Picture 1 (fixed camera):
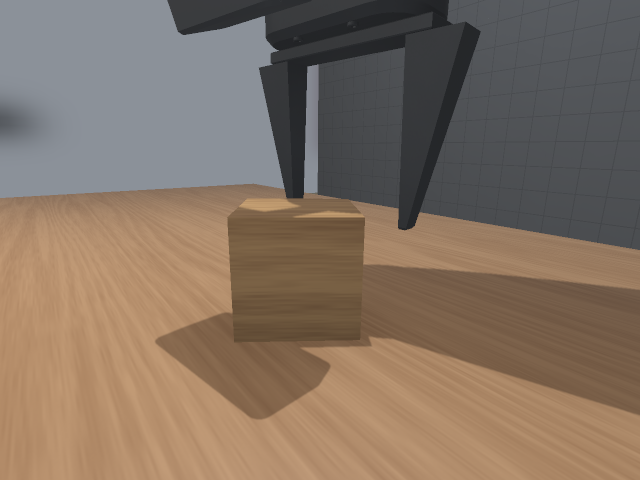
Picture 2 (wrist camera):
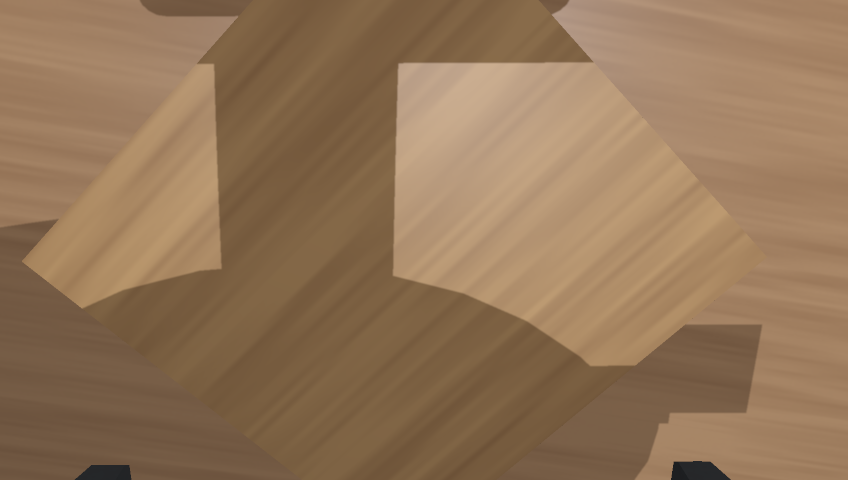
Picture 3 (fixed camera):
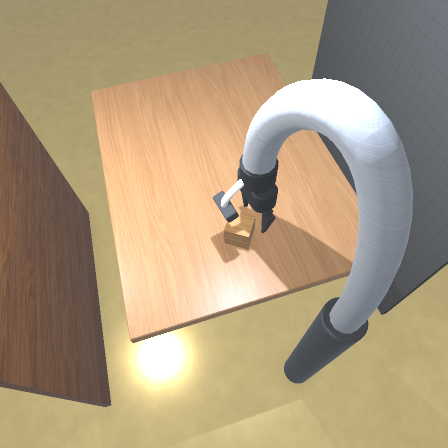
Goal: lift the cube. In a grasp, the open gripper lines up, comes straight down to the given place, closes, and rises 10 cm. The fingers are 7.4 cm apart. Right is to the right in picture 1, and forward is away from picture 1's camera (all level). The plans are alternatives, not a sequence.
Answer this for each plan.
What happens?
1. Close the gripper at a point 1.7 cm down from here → It slips out as the fingers close.
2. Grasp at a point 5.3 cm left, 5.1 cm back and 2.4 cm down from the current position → It slips out as the fingers close.
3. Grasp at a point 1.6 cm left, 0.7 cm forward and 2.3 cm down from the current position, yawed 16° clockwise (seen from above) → A finger hits the cube on the way in.
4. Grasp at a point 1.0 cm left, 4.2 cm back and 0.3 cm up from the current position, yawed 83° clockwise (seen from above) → It slips out as the fingers close.
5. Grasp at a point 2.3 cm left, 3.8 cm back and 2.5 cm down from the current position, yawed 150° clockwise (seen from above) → It's held firmly, and lifts cleanly.
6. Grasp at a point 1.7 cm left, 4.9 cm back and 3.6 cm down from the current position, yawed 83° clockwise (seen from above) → A finger hits the cube on the way in.
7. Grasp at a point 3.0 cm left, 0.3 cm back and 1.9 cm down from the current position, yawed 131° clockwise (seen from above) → It's held firmly, and lifts cleanly.
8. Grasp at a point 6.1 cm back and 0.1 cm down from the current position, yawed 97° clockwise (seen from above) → A finger catches its edge, and pushes it aside.
